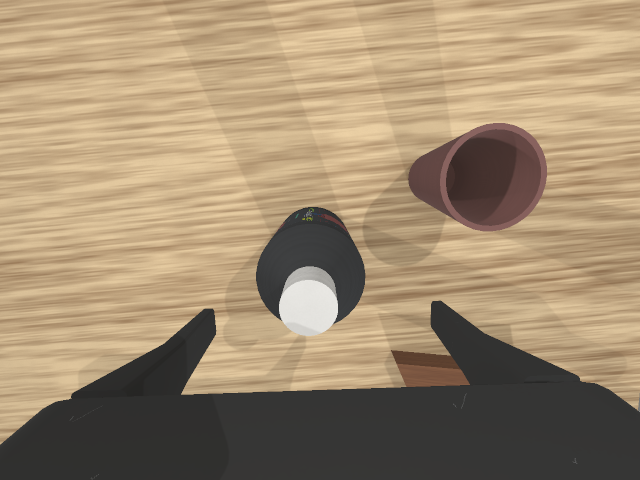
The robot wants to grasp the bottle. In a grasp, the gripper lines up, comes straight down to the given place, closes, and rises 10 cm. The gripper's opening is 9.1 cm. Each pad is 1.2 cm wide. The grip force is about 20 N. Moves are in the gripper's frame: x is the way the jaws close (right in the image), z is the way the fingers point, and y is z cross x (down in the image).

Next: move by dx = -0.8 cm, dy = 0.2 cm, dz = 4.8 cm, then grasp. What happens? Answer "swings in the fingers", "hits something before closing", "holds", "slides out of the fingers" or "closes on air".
holds
